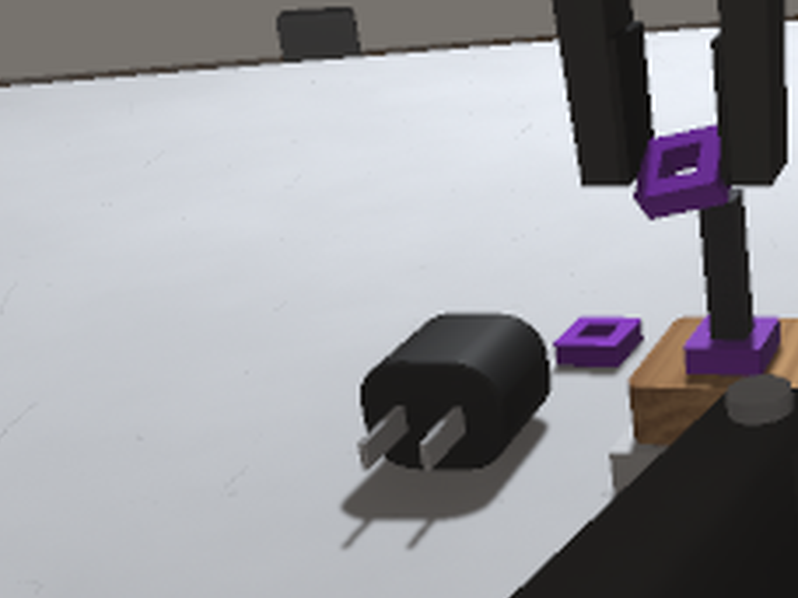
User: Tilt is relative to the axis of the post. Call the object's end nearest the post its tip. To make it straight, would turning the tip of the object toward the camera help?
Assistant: Yes
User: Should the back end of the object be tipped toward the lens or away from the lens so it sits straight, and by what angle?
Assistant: Away from the lens, 23°
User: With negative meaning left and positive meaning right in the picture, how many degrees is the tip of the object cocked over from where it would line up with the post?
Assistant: 21°
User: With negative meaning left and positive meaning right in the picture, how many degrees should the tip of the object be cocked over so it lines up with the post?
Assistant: -21°
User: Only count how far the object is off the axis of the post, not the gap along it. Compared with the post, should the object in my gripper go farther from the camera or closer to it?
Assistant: It should go farther from the camera.
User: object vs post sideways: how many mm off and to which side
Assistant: 5.1 mm, left
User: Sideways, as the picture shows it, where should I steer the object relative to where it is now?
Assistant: Further right
